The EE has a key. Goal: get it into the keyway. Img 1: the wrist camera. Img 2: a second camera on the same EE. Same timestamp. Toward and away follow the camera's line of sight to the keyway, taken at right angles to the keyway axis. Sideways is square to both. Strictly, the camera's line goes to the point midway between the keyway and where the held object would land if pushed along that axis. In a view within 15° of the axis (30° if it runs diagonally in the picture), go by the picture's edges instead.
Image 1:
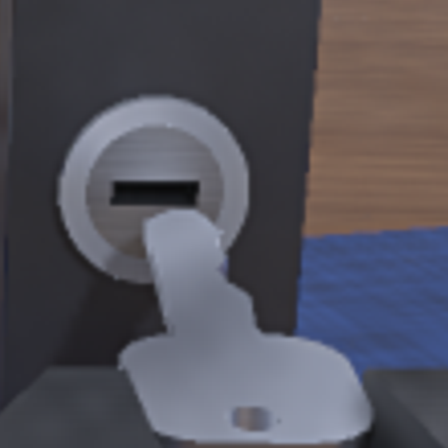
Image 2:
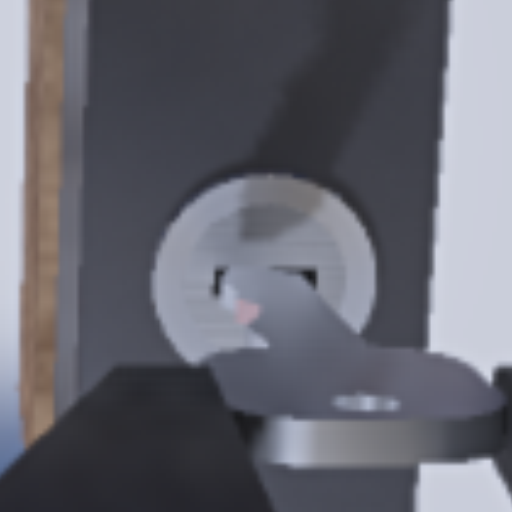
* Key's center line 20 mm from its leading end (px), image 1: (208, 300)
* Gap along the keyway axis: 4.0 mm
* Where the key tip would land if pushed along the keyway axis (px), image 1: (177, 208)
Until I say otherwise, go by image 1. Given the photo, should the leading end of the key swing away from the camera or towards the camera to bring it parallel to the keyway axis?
Away
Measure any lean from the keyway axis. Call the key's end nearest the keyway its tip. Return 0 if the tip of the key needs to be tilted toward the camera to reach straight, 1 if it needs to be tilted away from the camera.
1
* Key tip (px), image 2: (244, 278)
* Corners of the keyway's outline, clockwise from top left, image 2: (214, 266), (317, 268), (315, 297), (212, 296)
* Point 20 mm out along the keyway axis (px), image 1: (182, 253)
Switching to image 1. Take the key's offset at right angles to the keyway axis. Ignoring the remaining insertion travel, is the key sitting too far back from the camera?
Yes.
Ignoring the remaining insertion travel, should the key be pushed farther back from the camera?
No.
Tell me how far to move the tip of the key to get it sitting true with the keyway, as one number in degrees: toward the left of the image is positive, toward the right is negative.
3°
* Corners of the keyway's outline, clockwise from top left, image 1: (111, 179), (199, 181), (197, 206), (110, 205)
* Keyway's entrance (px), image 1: (154, 193)
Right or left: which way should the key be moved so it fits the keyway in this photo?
left
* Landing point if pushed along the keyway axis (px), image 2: (238, 265)
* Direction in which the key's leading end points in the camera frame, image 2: [-0.03, -0.14, 0.99]
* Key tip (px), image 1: (182, 219)
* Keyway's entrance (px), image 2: (264, 282)
